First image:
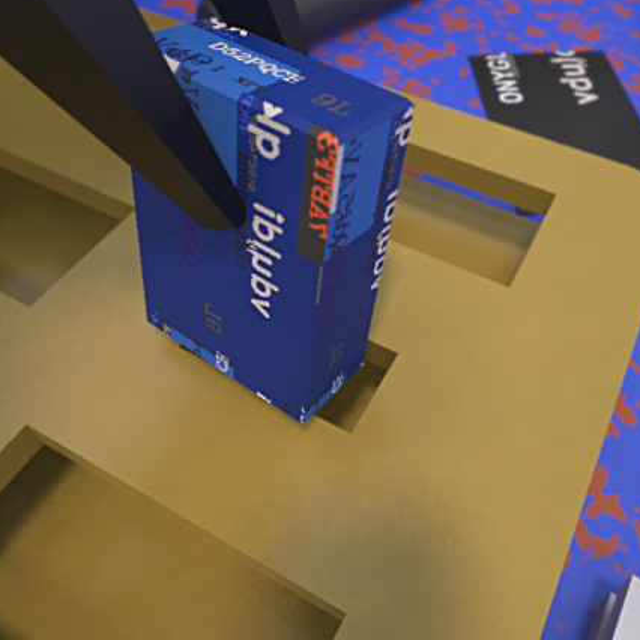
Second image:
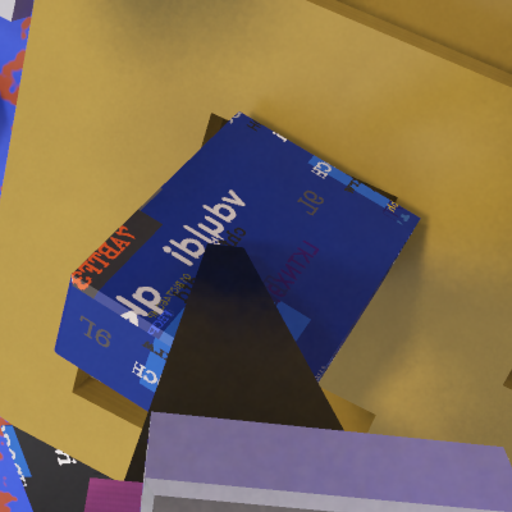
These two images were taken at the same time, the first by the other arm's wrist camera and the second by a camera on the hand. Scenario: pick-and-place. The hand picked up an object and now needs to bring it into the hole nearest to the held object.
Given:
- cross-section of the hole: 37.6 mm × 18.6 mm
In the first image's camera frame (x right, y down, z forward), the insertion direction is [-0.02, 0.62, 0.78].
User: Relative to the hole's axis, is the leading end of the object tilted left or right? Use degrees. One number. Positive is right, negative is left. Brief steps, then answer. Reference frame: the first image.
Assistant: Leading end at (254, 346)
50 mm back along its center line: (265, 91)
If it were straight, that would be at (201, 129)
The difference has a component of 71.5 px right
At about 7.74 px/mm, that's 71.5 / 7.74 = 9.2 mm
Its tail end leans asin(9.2 / 50) = 11° that way, so its leading end points left
Final answer: -11
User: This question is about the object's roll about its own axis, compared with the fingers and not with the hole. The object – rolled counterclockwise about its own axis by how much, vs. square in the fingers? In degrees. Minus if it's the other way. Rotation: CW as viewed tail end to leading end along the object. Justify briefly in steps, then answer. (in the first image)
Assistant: Across its leading end, its midline runs from (186, 303) to (329, 393)
Square in the fingers, that would run from (170, 318) to (342, 376)
So it's rolled about 16° clockwise
Final answer: -16
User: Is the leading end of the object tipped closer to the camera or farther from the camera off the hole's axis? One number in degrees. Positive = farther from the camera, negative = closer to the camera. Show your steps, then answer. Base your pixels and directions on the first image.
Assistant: If it were straight, the object would be seen about 34° from end-on
It's seen about 44° from end-on
Its tail end leans 44 - 34 = 10° farther from the camera, so its leading end points closer to the camera
Final answer: -10
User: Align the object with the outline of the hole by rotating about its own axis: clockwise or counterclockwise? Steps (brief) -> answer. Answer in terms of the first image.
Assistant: Across its leading end, its midline runs from (186, 303) to (329, 393)
Matched to the hole, that would run from (179, 309) to (335, 387)
So it's rolled about 6° clockwise
Final answer: Counterclockwise
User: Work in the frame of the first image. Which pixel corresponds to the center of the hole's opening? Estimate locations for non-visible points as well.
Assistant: (288, 350)
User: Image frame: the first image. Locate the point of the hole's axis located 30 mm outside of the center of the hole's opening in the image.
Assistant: (270, 244)
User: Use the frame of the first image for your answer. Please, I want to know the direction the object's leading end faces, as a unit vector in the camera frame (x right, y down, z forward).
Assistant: [-0.15, 0.76, 0.63]
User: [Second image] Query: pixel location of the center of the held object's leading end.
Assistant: (313, 198)
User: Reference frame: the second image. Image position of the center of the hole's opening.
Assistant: (286, 199)
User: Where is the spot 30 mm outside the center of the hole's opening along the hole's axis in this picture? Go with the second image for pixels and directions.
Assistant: (224, 257)
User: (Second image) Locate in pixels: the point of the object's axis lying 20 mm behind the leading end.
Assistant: (265, 258)
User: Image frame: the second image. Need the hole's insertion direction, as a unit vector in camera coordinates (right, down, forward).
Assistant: [0.37, -0.43, 0.82]
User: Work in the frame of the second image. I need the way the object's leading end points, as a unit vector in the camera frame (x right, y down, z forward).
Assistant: [0.45, -0.60, 0.66]
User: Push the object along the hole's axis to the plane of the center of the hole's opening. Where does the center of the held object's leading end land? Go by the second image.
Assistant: (317, 194)
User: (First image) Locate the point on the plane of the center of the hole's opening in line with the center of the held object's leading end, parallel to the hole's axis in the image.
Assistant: (256, 352)
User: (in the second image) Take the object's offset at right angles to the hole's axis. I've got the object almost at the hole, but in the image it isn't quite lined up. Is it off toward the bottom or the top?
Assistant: top
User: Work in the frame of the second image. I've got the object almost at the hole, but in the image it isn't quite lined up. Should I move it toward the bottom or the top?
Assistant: bottom
